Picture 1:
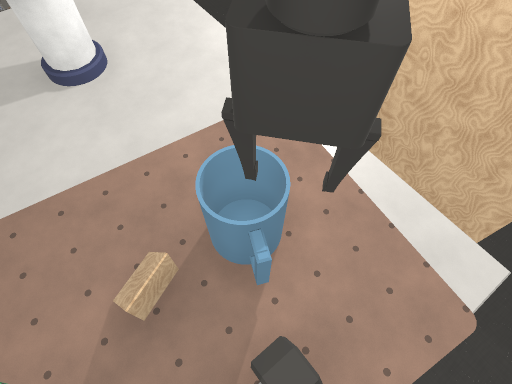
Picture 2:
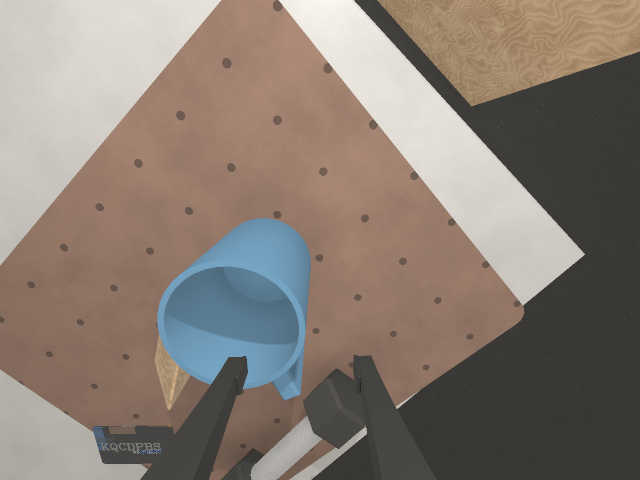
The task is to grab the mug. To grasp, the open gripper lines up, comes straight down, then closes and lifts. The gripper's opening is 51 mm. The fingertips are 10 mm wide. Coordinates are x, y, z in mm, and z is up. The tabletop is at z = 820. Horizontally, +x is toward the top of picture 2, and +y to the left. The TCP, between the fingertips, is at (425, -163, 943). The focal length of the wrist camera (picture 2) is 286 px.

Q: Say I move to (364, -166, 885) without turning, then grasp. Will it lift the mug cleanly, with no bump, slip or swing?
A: No.

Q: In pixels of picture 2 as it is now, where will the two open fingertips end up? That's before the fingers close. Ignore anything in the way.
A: (276, 378) and (346, 378)
